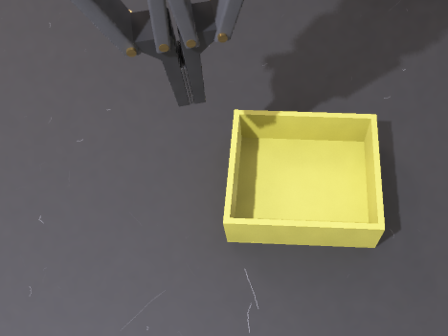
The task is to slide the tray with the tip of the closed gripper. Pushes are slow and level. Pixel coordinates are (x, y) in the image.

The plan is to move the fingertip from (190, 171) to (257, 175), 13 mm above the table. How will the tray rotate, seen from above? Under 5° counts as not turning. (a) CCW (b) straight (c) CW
b
